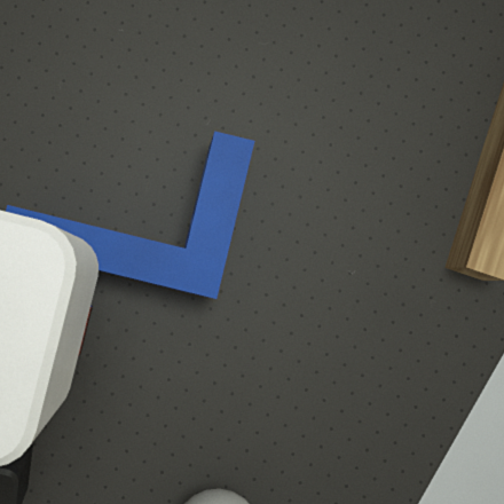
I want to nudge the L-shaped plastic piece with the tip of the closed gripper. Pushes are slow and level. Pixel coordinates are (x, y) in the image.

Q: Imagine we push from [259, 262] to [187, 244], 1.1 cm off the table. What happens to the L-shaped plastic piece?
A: It slides along with almost no turn.
